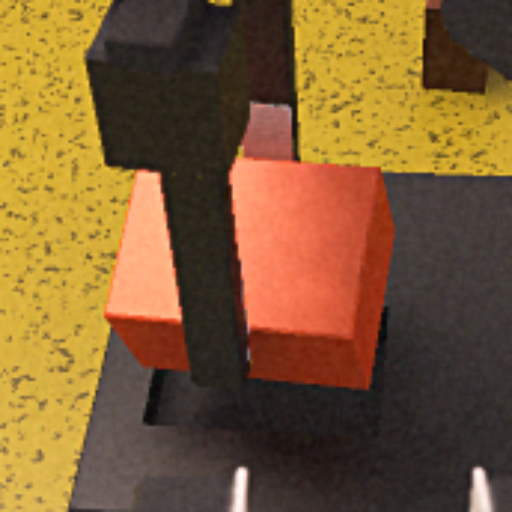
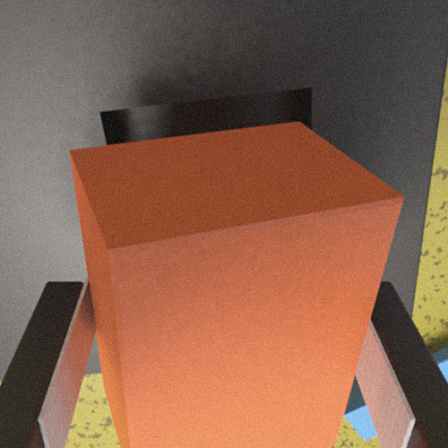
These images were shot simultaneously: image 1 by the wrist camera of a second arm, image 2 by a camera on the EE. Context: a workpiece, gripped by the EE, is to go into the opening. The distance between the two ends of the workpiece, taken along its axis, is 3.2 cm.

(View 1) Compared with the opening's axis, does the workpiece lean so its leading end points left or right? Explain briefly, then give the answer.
Leading end at (269, 300)
30 mm back along its center line: (243, 244)
If it were straight, that would be at (261, 209)
The difference has a component of 21.1 px left
At about 4.39 px/mm, that's 21.1 / 4.39 = 4.8 mm
Its rear end leans asin(4.8 / 30) = 9° that way, so its leading end points right
=> right
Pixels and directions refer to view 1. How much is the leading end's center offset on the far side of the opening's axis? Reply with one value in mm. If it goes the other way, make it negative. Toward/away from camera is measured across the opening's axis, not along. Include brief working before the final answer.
View 1: leading end at (269, 300), opening at (269, 363)
View 2: leading end at (190, 266), opening at (217, 227)
Let g be the gap along the axis, d the offset away from view 1's camera, and s the offset to the right in view 1
s ≈ 1.3 mm
In view 1 it looks 15.6 mm out along the axis: 0.66 g + 0.75 d = 15.6
In view 2 it looks -6.2 mm across the axis (right is positive): -0.98 d - 0.2 s = -6.2
Solving: g = 16.7 mm, d = 6.1 mm
=> 6.1
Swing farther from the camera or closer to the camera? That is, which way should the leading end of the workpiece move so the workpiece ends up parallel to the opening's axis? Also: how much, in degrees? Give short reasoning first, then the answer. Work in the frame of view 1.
If it were straight, the workpiece would be seen about 44° from end-on
It's seen about 27° from end-on
Its rear end leans 44 - 27 = 17° closer to the camera, so its leading end points farther from the camera
=> closer, 17°
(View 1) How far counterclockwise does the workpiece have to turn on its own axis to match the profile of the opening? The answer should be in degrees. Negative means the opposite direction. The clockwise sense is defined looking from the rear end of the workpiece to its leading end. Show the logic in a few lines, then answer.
Across its leading end, its midline runs from (162, 290) to (379, 309)
Matched to the opening, that would run from (160, 301) to (381, 298)
So it's rolled about 6° clockwise
=> 6
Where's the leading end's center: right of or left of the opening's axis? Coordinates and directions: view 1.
right
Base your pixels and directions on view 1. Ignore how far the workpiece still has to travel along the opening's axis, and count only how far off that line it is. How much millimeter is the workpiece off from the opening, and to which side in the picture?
1.3 mm to the right
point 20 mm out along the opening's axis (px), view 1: (264, 309)
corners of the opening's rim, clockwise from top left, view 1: (168, 296), (388, 306), (378, 437), (141, 424)
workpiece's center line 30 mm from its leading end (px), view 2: (249, 367)
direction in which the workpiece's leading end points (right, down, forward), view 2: [-0.34, -0.57, 0.75]
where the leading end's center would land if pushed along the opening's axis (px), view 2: (191, 229)
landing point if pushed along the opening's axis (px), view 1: (272, 345)
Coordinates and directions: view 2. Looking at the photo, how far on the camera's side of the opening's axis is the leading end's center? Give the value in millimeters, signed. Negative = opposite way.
-0.3
